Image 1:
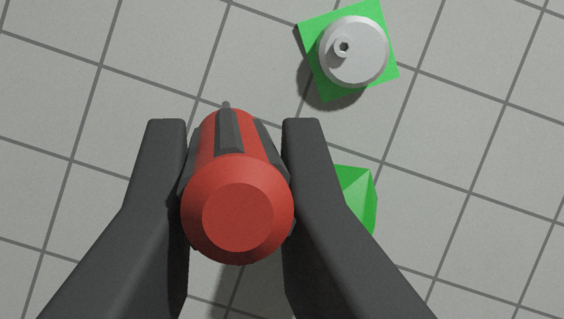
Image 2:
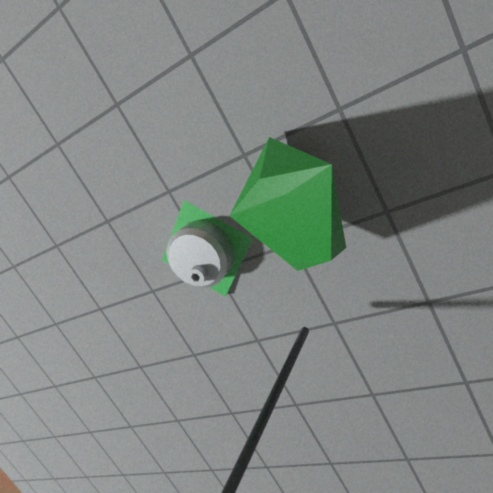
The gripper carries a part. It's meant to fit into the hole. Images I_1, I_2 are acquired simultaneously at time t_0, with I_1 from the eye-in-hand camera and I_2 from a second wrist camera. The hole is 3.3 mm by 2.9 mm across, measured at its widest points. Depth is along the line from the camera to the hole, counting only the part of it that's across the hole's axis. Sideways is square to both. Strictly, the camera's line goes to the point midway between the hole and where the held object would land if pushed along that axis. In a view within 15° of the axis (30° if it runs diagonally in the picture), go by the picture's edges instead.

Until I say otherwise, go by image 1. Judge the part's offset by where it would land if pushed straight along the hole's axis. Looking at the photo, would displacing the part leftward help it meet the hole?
No

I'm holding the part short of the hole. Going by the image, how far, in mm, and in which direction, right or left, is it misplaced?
40.4 mm, left

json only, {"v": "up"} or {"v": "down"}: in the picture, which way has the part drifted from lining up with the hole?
{"v": "down"}

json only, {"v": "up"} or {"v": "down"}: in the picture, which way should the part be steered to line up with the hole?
{"v": "up"}

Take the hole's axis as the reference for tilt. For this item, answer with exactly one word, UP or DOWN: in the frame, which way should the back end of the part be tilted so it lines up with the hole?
DOWN

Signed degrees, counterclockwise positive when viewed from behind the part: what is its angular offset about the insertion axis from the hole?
-19

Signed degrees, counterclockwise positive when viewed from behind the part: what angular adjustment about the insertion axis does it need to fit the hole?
+19
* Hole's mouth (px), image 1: x=343, y=47
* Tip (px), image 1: x=225, y=104
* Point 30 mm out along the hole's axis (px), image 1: x=363, y=54
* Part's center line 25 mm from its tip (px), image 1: x=226, y=114
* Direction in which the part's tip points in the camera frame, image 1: [-0.10, -0.20, 0.98]
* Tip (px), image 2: x=305, y=329
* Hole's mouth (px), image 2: x=195, y=277
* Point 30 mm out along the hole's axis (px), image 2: x=155, y=320
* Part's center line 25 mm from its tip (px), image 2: x=283, y=375
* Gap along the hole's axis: 1.5 mm
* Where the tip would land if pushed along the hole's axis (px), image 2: x=306, y=327
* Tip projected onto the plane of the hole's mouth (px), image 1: x=225, y=104

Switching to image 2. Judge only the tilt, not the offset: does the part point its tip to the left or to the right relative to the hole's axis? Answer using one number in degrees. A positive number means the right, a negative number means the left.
1

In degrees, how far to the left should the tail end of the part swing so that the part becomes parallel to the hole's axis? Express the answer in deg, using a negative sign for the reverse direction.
-1
